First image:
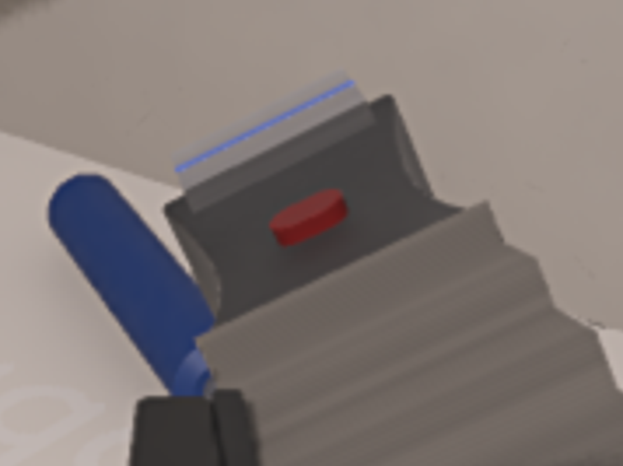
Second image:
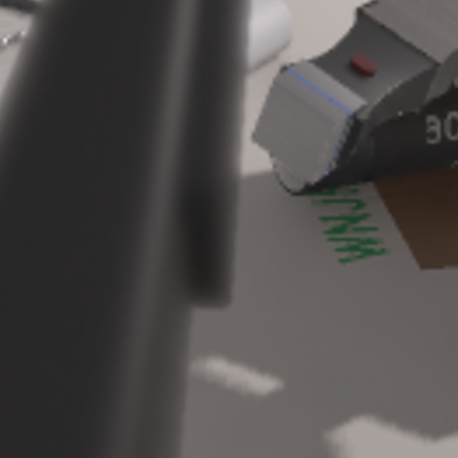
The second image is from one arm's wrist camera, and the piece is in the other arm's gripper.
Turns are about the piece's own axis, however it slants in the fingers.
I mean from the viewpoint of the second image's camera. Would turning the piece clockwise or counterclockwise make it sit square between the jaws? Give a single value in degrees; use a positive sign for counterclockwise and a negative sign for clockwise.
28
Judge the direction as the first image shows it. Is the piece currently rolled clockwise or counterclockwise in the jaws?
counterclockwise
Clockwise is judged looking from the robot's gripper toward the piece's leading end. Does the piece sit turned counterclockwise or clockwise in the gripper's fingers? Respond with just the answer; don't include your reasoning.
counterclockwise
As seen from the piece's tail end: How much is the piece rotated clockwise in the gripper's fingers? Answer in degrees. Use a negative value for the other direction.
-28
